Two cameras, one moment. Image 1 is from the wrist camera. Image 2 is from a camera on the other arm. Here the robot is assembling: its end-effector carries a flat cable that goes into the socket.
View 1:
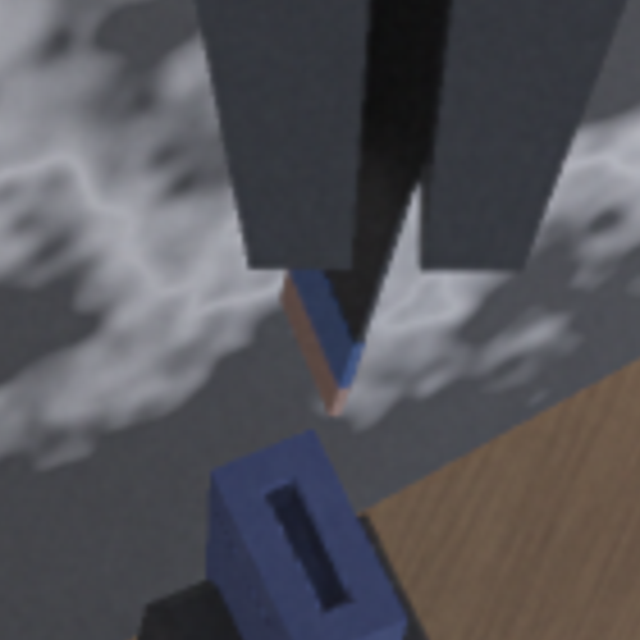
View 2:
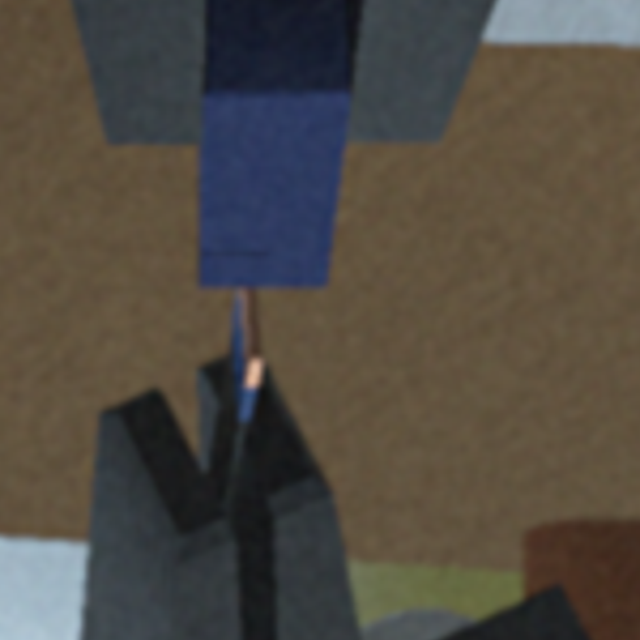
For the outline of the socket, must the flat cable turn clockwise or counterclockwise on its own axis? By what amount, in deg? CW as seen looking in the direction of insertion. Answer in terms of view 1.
Counterclockwise, 3°
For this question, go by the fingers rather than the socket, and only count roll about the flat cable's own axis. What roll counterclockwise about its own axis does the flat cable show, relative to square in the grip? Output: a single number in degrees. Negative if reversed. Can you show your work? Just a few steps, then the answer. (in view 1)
Across its tip, its midline runs from (304, 357) to (316, 354)
Square in the fingers, that would run from (303, 355) to (316, 356)
So it's rolled about 22° counterclockwise
Answer: +22
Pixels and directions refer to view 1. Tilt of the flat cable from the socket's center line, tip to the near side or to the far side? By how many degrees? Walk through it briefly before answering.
If it were straight, the flat cable would be seen about 26° from end-on
It's seen about 26° from end-on
Its back end leans 26 - 26 = 0°
Answer: 0°
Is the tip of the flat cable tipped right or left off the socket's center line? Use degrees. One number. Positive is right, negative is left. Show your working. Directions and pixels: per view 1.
Tip at (310, 355)
30 mm back along its center line: (387, 99)
If it were straight, that would be at (341, 89)
The difference has a component of 47.3 px right
At about 19.67 px/mm, that's 47.3 / 19.67 = 2.4 mm
Its back end leans asin(2.4 / 30) = 5° that way, so its tip points left
Answer: -5
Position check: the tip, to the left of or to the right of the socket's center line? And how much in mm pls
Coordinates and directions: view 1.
Left, 1.4 mm
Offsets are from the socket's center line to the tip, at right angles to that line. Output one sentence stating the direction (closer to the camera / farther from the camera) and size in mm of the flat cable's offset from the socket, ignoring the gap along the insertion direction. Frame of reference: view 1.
The flat cable is 1.8 mm farther from the camera.
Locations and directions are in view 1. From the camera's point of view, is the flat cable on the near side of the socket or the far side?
The far side.
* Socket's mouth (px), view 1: (308, 544)
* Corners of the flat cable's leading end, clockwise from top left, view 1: (279, 298), (290, 294), (341, 414), (329, 417)
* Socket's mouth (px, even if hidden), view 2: (261, 175)
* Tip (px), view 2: (252, 309)
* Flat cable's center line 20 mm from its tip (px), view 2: (229, 425)
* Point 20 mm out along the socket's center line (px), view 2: (252, 309)
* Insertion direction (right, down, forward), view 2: [0.00, -0.24, -0.97]
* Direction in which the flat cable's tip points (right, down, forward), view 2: [0.06, -0.28, -0.96]
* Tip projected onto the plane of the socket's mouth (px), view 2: (263, 142)
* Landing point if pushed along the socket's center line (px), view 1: (291, 517)
